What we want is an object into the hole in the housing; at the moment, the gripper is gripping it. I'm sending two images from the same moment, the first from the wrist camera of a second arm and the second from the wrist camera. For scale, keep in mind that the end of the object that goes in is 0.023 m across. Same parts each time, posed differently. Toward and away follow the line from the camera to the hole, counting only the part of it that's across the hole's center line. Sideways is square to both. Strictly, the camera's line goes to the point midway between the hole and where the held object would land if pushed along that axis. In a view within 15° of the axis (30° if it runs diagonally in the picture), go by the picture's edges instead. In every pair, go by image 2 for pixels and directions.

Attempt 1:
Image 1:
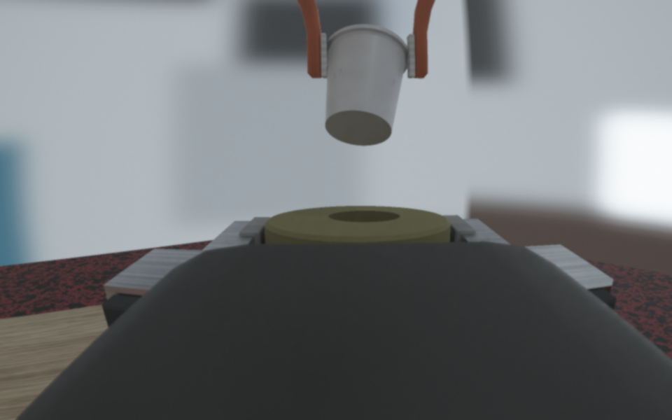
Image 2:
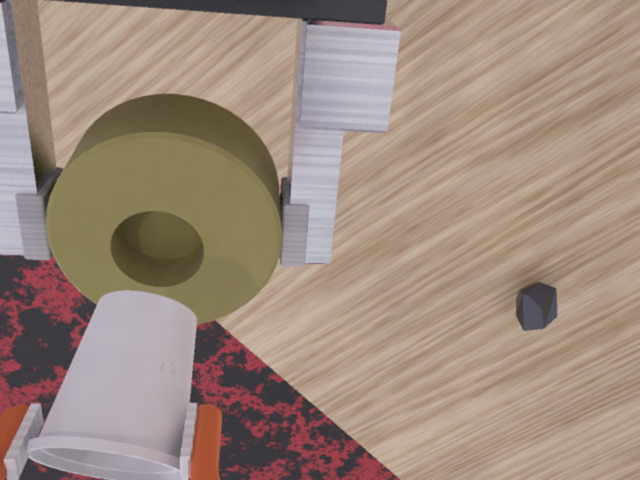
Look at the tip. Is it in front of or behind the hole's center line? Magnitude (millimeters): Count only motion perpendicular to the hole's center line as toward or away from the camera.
3.2 mm in front

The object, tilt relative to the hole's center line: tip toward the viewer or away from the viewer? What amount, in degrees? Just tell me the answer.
27.5° toward

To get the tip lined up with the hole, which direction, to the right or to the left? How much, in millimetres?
1.2 mm left

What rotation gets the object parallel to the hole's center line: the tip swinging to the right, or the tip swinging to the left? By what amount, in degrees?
1.4° left

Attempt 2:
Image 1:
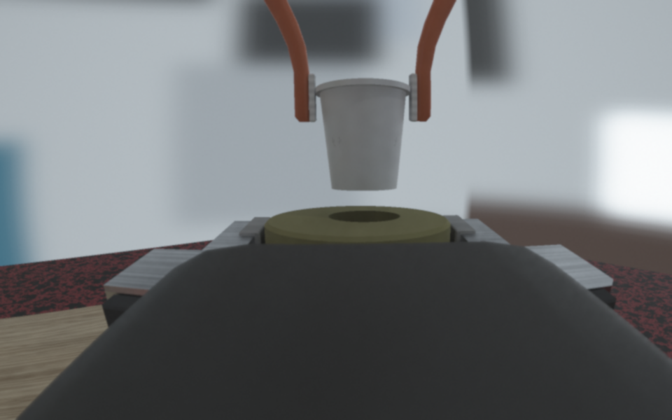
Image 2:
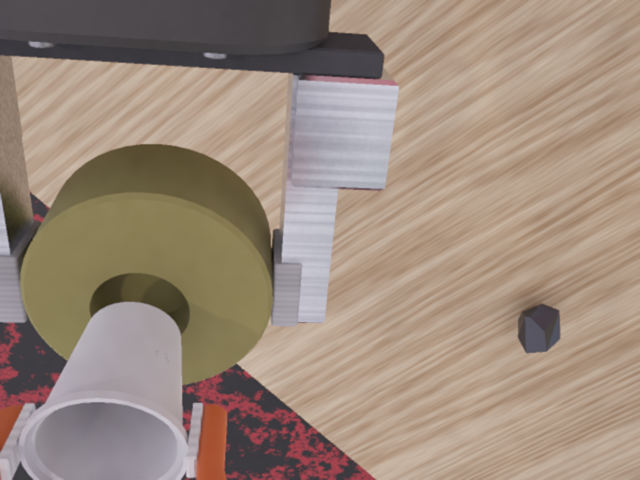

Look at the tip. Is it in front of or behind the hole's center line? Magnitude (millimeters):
0.0 mm

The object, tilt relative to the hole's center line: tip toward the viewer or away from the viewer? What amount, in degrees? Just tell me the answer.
0.0°

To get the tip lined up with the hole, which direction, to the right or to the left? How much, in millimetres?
0.0 mm

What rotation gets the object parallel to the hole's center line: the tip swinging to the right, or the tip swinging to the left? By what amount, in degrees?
0.0°

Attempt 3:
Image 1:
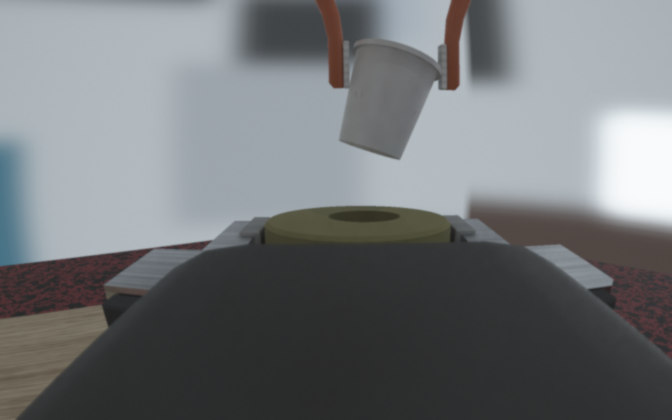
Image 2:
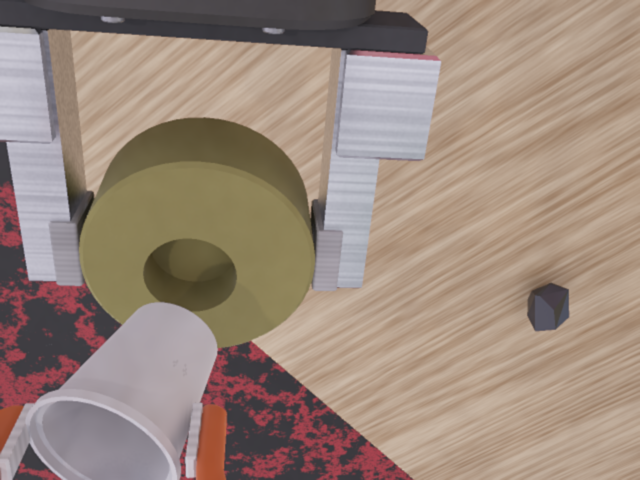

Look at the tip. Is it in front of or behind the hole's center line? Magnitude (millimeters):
1.8 mm behind

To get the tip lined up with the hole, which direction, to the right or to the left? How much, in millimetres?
1.8 mm right

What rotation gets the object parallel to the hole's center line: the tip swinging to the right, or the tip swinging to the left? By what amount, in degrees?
17.9° left

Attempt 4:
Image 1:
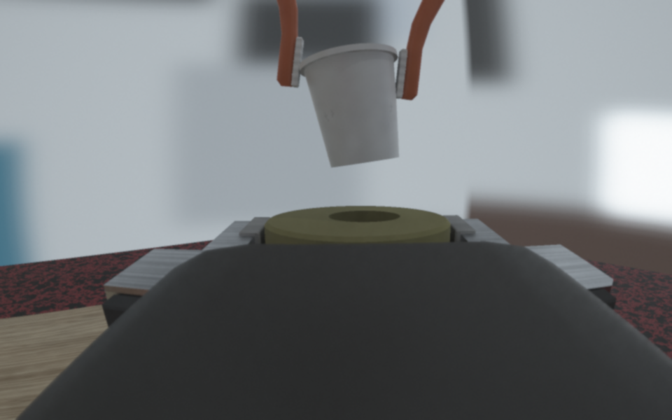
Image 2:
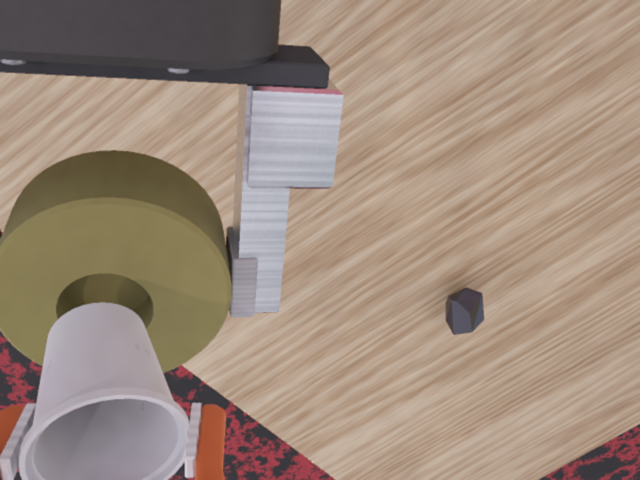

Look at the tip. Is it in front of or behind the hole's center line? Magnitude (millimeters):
6.5 mm in front

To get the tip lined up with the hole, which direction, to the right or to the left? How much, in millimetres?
1.1 mm right

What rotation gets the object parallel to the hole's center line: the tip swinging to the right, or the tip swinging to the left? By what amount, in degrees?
8.3° right

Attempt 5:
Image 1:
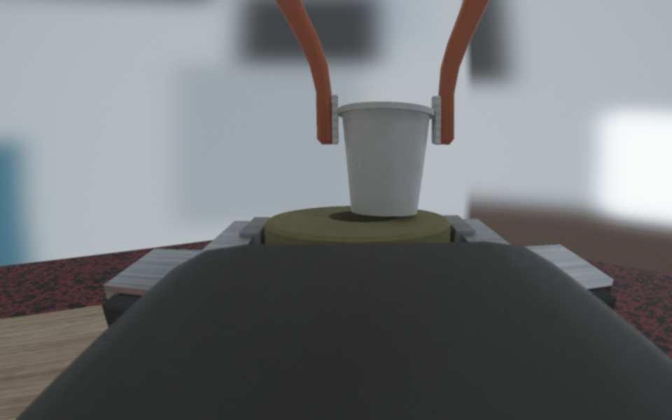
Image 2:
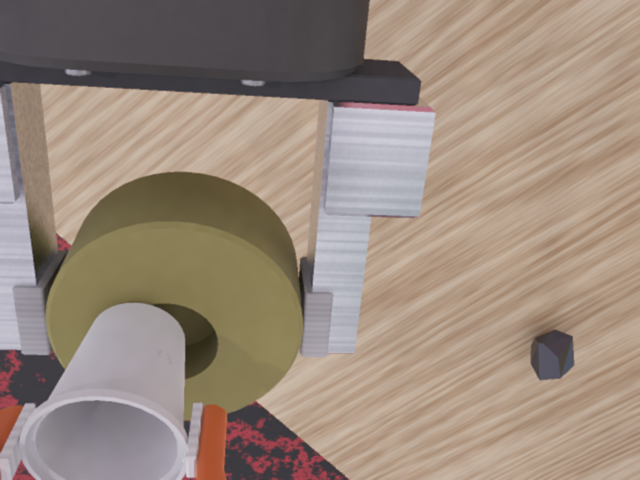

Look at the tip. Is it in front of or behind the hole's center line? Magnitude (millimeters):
1.4 mm in front

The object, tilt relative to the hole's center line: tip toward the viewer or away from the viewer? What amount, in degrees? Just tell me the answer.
1.7° toward

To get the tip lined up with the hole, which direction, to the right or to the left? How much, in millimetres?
7.3 mm right

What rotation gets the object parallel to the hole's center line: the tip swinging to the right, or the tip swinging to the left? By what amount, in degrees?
1.3° left

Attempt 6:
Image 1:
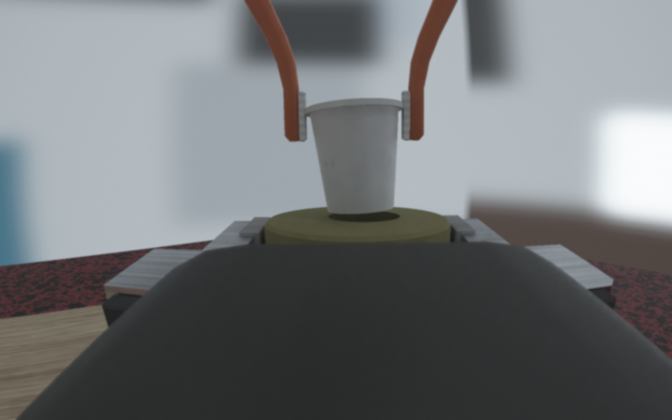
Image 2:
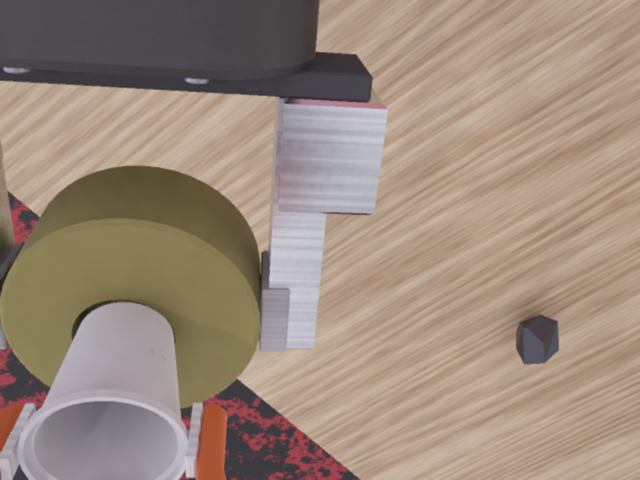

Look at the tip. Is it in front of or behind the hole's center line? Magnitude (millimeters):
3.2 mm in front

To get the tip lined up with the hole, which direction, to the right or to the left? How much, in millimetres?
0.6 mm left

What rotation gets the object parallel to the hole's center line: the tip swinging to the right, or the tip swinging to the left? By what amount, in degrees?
3.0° right
